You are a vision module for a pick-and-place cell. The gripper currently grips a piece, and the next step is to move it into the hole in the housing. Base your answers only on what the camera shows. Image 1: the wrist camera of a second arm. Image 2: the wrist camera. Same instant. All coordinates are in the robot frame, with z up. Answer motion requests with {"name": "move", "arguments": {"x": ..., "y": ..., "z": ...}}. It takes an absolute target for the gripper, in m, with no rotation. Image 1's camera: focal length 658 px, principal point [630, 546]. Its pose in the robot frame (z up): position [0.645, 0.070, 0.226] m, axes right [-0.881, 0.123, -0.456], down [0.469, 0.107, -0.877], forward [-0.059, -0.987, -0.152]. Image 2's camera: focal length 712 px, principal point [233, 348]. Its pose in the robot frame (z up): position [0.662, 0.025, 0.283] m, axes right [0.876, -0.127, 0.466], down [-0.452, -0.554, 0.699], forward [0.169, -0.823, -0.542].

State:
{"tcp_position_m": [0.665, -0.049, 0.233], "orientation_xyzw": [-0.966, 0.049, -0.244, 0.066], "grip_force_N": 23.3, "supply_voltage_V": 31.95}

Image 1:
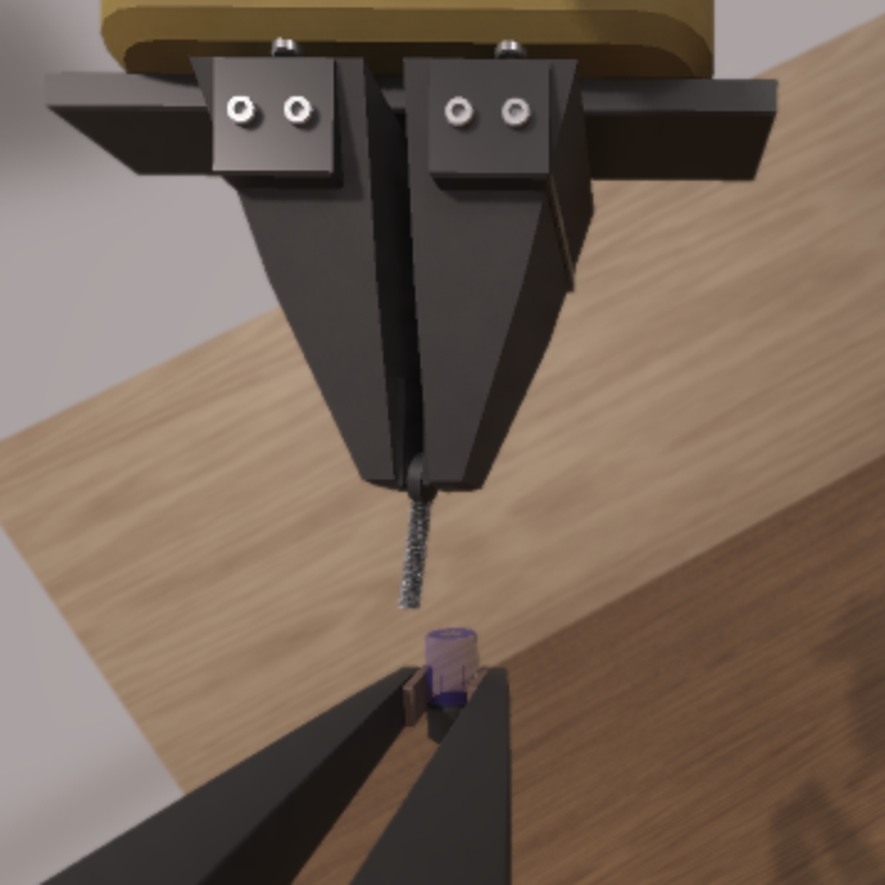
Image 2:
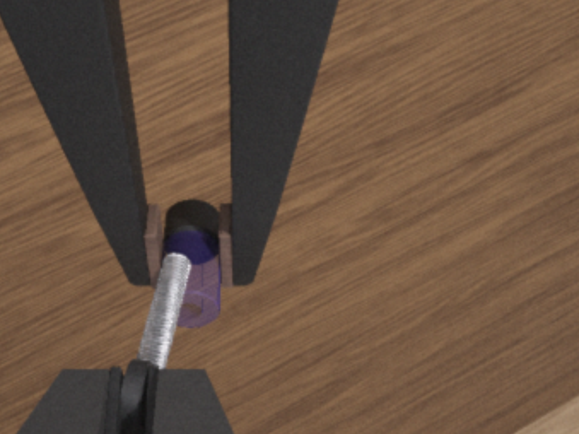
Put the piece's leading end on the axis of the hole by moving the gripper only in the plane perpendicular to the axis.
{"name": "move", "arguments": {"x": 0.662, "y": -0.075, "z": 0.231}}
